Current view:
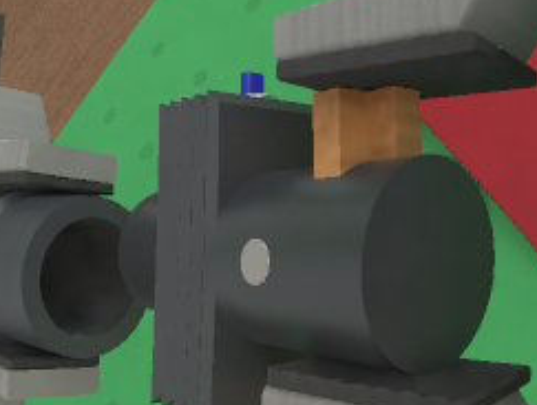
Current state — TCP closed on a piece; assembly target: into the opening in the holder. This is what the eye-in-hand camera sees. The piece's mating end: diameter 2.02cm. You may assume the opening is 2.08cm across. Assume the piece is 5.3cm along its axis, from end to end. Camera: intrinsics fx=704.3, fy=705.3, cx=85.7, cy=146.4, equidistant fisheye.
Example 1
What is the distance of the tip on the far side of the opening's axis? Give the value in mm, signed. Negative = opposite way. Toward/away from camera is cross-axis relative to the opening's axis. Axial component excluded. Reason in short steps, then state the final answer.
Tip at [171, 251], opening at [91, 278]
Gap along the axis ≈ 11.8 mm
Pushed straight in, it lands at [124, 247]
Its miss has a component of 29.1 px away from the camera
Scale that way ≈ 4.56 px/mm
Offset = 29.1 / 4.56 = 6.4 mm
Answer: 6.4
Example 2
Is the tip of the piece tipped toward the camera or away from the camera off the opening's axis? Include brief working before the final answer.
Tip at [171, 251]
50 mm back along its center line: [410, 263]
If it were straight, that would be at [462, 270]
The difference has a component of 41.7 px toward the camera
At about 3.7 px/mm, that's 41.7 / 3.7 = 11.3 mm
Its back end leans asin(11.3 / 50) = 13° that way, so its tip points away from the camera
Answer: away
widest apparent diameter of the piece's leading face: 118 px
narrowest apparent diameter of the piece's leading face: 101 px
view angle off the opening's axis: 37°
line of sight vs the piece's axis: 30°
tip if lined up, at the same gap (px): [137, 284]
